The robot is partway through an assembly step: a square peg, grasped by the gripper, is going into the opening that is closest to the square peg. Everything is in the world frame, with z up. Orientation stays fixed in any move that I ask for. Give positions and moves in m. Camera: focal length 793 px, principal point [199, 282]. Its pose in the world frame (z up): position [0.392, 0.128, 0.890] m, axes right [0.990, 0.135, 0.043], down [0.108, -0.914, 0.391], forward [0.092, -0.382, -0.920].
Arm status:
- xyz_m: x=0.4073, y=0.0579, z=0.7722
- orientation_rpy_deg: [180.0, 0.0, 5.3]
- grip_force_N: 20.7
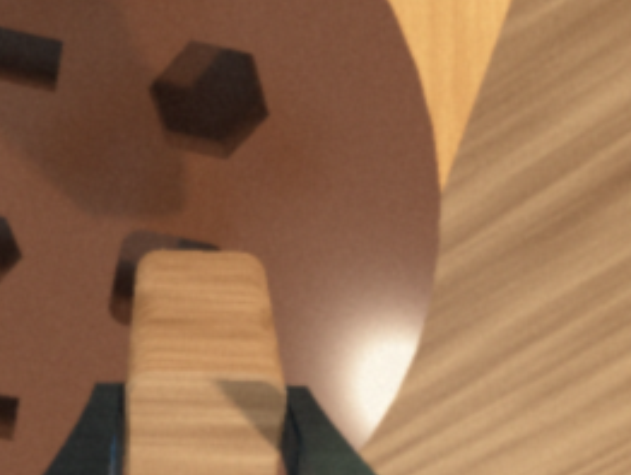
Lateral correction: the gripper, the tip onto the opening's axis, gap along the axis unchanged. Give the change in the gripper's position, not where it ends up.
x=-0.0053, y=-0.0096, z=0.0000
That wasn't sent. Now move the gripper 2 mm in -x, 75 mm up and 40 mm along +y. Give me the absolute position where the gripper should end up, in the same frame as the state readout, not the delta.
x=0.4053, y=0.0979, z=0.8472
